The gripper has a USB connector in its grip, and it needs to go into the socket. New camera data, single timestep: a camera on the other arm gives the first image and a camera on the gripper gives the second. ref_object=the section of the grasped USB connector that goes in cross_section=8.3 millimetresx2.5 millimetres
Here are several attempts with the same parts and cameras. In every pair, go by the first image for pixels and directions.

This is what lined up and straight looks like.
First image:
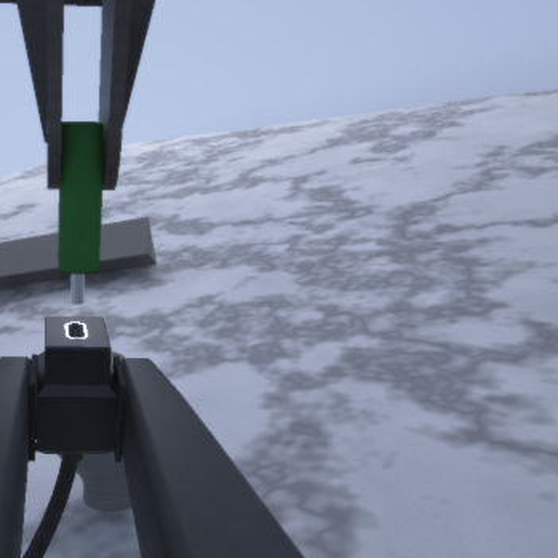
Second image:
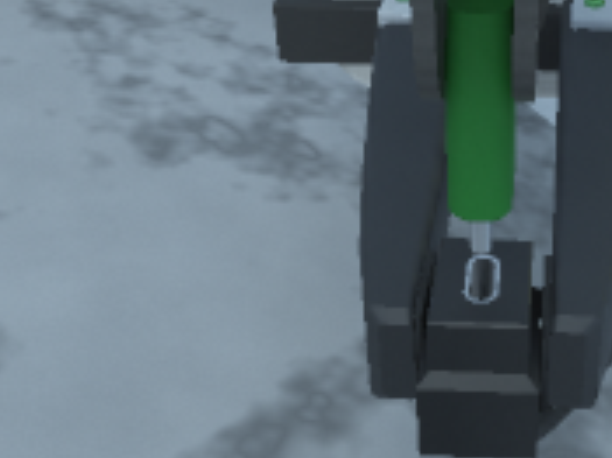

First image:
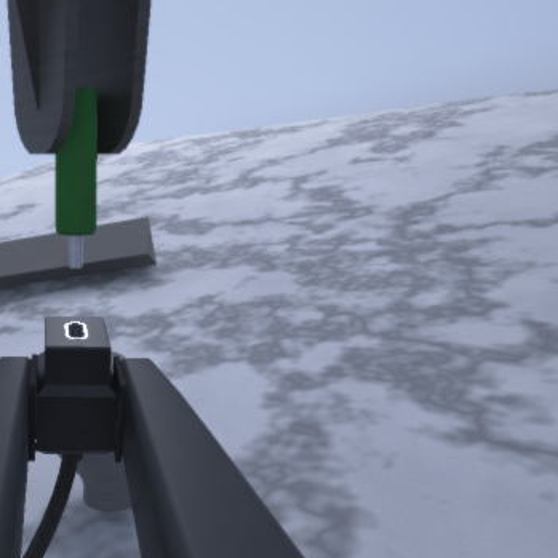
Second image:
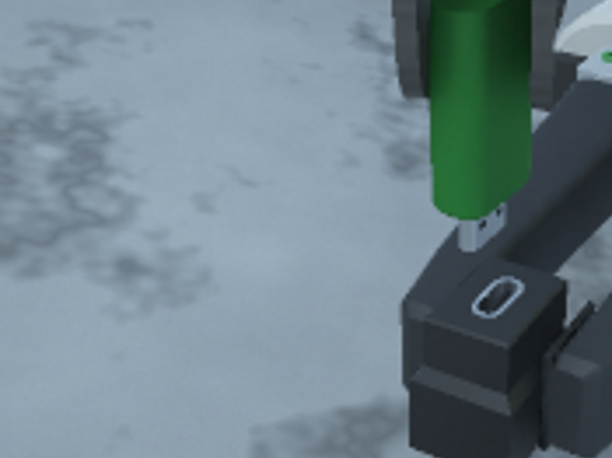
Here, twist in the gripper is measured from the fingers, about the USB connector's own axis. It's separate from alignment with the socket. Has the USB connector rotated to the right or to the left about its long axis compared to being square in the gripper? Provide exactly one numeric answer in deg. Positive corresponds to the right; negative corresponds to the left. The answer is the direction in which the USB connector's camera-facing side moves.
-30
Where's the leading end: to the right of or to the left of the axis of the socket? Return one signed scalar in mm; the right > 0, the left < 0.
-0.3
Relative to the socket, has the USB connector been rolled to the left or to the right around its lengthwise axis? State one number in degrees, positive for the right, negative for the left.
-5
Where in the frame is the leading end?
[76, 265]

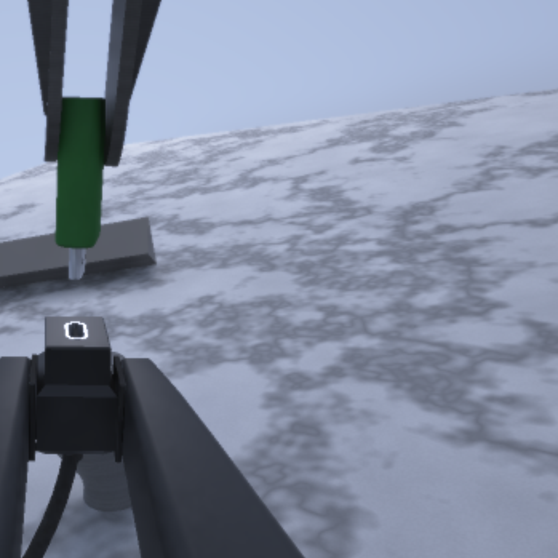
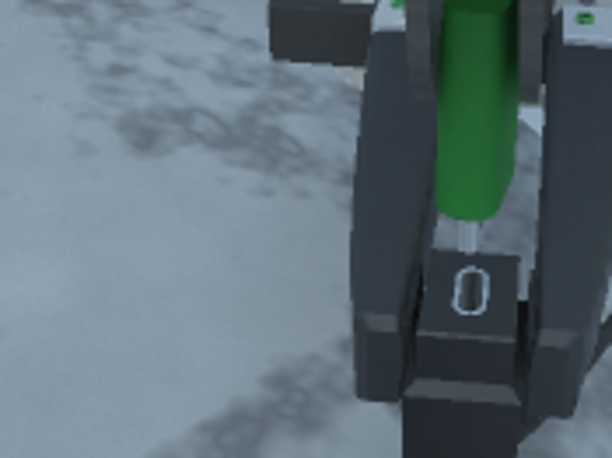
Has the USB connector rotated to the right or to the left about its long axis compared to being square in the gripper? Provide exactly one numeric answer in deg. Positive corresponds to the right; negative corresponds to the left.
-11
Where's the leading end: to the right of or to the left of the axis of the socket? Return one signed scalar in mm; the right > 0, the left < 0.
-0.2
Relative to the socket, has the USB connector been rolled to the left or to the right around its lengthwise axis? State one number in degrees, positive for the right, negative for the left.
-11
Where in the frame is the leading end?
[76, 274]

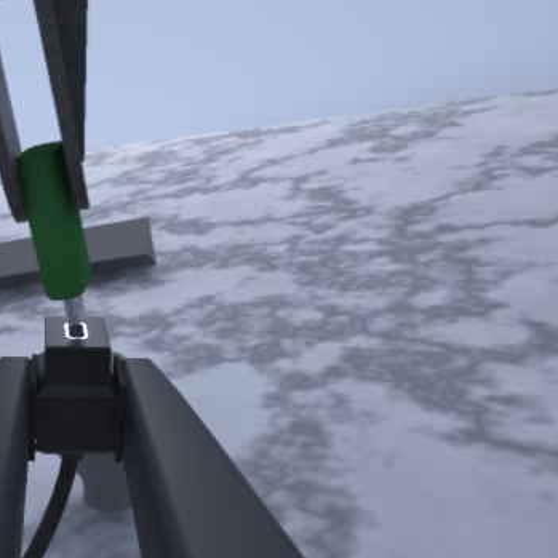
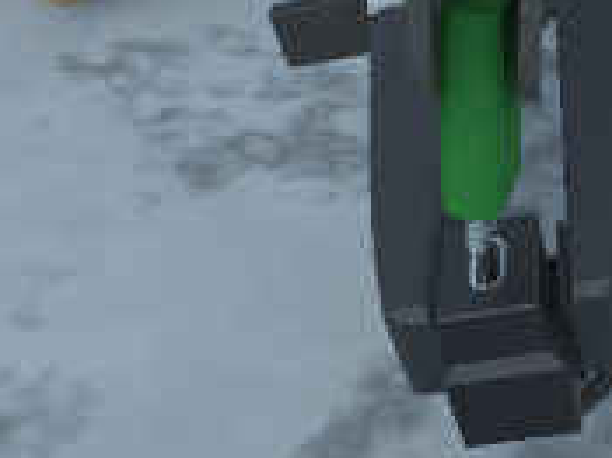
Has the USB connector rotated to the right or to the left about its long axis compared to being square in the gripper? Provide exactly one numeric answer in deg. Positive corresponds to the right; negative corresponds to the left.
-11
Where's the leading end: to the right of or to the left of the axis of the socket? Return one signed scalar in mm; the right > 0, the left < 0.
0.1
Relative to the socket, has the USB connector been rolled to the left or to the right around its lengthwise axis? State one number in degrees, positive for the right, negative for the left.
-13
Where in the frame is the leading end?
[76, 318]

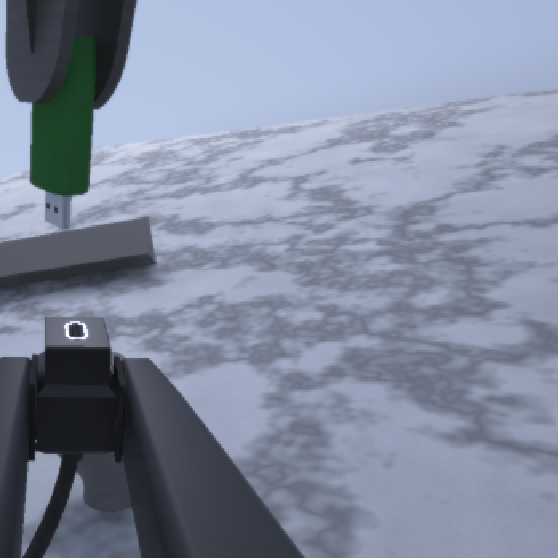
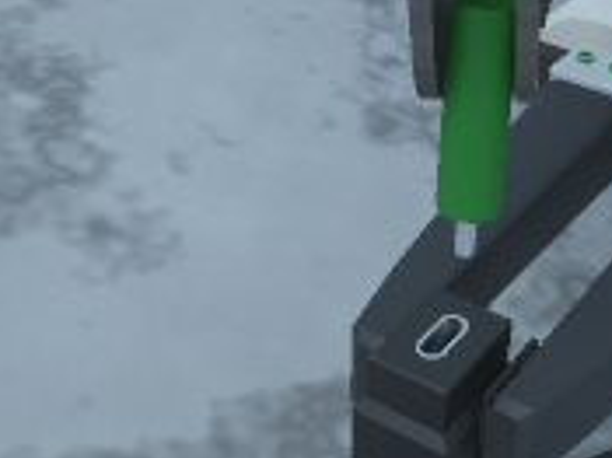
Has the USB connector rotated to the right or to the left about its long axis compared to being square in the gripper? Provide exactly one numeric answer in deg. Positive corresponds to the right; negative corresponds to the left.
0
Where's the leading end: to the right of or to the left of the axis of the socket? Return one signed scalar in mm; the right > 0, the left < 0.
-4.3
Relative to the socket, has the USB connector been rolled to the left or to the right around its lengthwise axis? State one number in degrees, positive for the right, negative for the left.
26
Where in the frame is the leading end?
[57, 224]

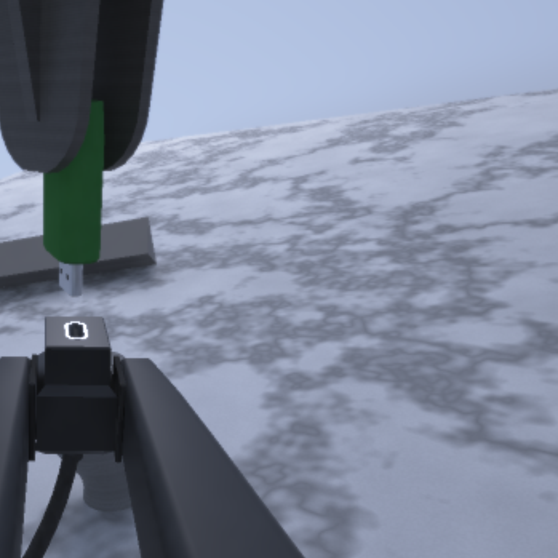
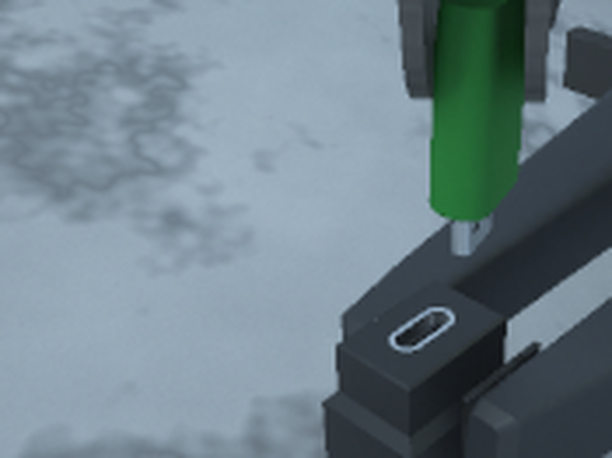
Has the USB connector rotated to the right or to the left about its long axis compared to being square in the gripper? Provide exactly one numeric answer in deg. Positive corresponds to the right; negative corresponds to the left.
-20
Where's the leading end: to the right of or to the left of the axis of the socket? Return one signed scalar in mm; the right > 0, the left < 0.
-1.4
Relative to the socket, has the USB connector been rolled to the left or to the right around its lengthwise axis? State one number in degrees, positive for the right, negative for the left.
17
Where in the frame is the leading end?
[70, 290]
